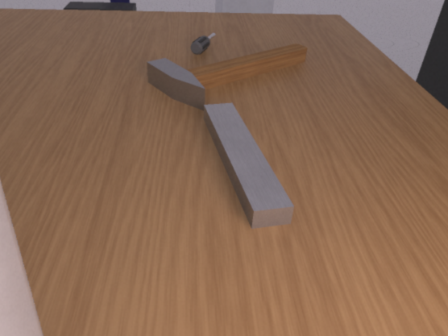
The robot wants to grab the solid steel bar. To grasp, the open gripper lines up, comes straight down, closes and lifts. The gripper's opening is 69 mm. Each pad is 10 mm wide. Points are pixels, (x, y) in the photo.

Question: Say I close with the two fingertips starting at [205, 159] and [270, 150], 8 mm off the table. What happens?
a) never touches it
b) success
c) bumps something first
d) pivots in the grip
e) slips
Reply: b
